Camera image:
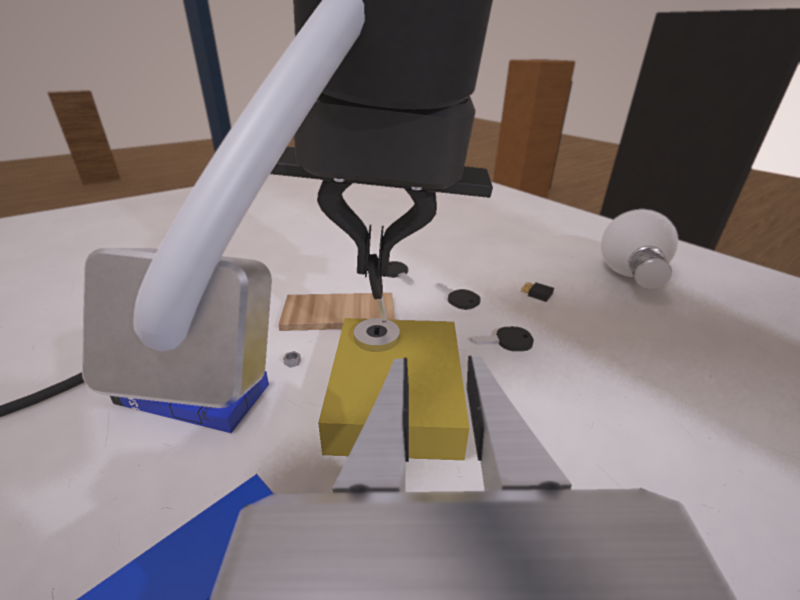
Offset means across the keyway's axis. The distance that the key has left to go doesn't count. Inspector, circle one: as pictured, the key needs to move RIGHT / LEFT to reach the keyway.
Left
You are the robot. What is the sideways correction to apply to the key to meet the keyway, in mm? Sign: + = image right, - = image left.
-5 mm
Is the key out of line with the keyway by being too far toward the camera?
No
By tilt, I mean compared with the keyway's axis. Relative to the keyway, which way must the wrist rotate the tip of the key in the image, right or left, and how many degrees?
Left, 10 degrees
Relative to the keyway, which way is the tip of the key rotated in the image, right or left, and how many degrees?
Right, 10 degrees
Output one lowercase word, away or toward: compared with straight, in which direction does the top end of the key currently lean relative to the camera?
away
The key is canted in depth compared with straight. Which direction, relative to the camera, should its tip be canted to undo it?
Away from the camera
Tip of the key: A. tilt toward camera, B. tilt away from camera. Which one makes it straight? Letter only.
B
